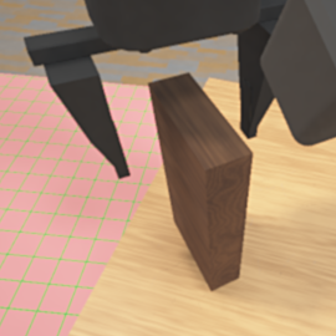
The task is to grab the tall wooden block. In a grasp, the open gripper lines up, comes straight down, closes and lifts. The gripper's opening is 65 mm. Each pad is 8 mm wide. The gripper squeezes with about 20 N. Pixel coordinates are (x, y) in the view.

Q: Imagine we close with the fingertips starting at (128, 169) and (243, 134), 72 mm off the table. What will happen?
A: It's held firmly, and lifts cleanly.
